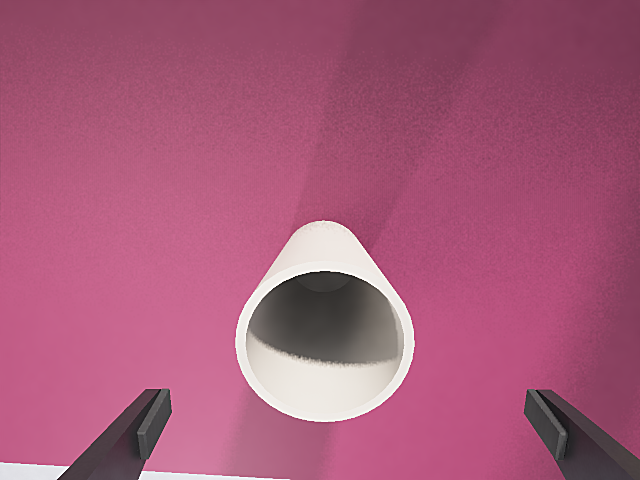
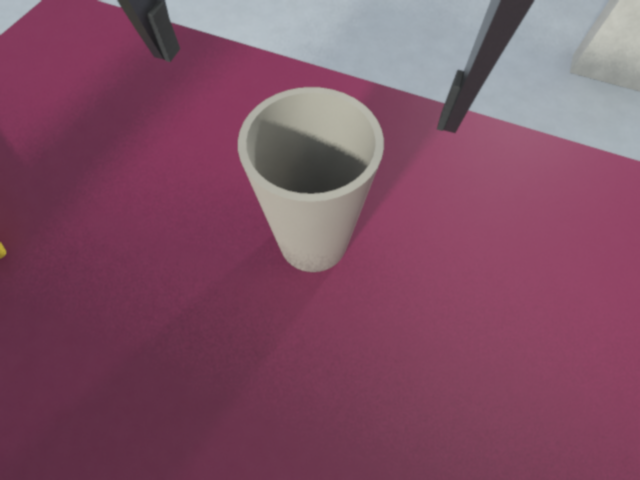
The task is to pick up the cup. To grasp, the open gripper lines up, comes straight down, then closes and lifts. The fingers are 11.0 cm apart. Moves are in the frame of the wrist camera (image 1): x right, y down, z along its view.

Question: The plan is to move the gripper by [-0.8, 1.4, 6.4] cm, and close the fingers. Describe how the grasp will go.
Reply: It slips out as the fingers close.

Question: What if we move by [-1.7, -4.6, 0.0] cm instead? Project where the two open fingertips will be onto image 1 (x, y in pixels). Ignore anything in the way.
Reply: [115, 253] and [469, 253]

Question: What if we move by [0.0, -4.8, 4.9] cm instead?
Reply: [209, 243] and [471, 244]

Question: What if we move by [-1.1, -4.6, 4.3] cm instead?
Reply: [177, 249] and [448, 250]

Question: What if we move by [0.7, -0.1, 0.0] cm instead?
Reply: [193, 397] and [547, 398]
